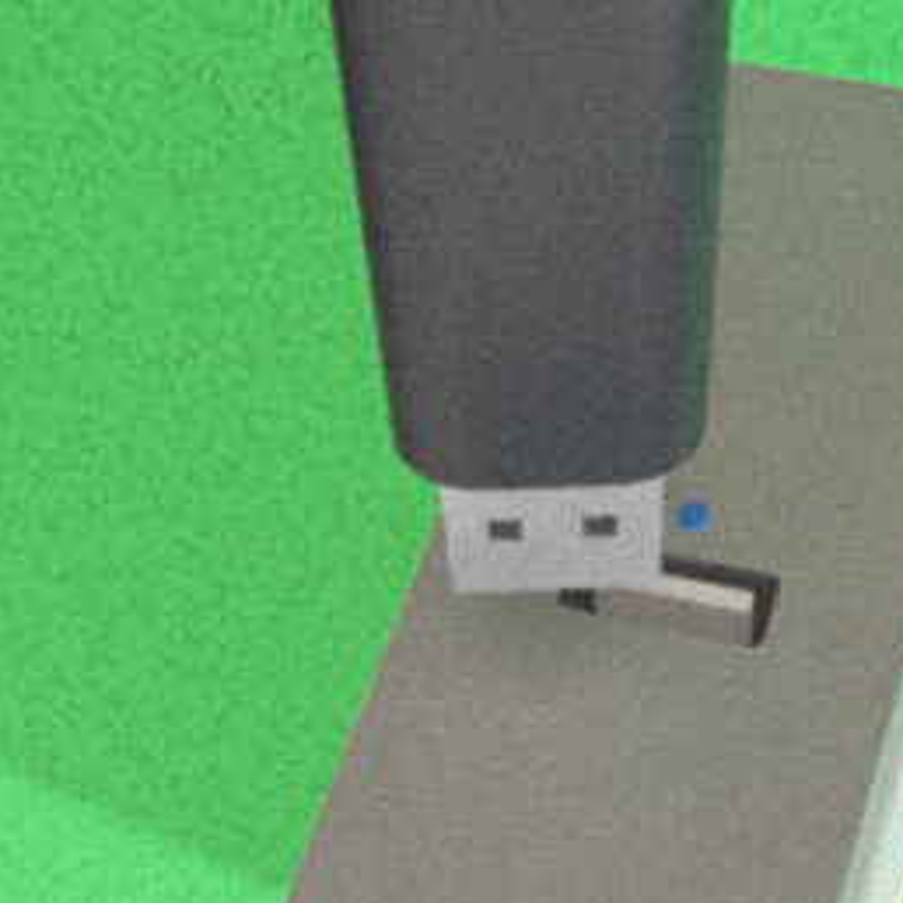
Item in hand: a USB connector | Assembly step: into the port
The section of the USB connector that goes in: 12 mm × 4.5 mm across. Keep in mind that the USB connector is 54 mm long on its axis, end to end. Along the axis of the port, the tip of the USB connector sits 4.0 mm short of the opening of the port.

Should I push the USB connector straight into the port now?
No. Swing the USB connector's tail end 3° left, pivoting on its tip. Twist it 19° clockwise, as seen from its tail end. Move the USB connector 6.6 mm right. Then push it straight in.
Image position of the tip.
[554, 560]
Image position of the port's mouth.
[668, 590]
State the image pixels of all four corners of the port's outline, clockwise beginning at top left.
[579, 534], [784, 576], [760, 649], [553, 605]
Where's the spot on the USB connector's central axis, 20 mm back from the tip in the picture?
[543, 303]
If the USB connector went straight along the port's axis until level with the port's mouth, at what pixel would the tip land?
[559, 600]
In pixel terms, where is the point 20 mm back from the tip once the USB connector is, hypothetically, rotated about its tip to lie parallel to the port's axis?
[524, 313]
